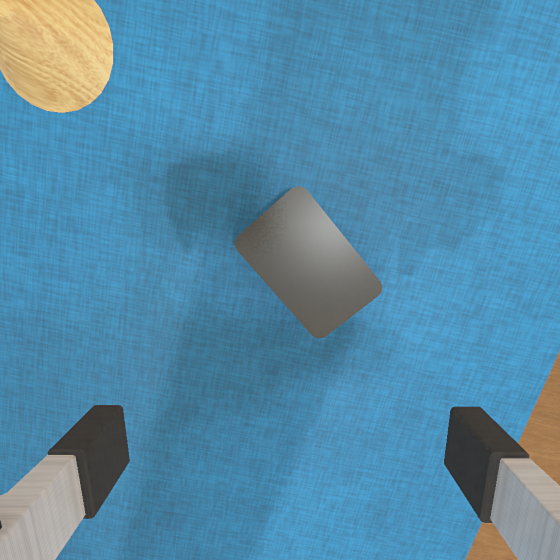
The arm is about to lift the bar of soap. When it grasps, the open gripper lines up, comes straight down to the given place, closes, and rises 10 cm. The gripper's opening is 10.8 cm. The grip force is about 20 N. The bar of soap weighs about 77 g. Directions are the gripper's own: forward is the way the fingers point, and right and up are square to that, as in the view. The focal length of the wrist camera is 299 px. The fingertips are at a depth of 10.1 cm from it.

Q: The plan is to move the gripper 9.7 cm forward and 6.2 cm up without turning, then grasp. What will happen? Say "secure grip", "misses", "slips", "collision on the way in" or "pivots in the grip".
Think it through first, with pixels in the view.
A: Open fingertips: (196, 234) and (373, 233)
Their height above the table: 1.0 cm
Way in: clear.
The fingers overlap it by 1.3 cm from their tips.
Width at the pads: 6.8 cm
Once gripped, the pads press on it about 15° from head-on.
Weight: about 77 g
Center of mass: (307, 263), 2.0 cm horizontally from the middle of where it's gripped
The pads can hold that.
Answer: secure grip
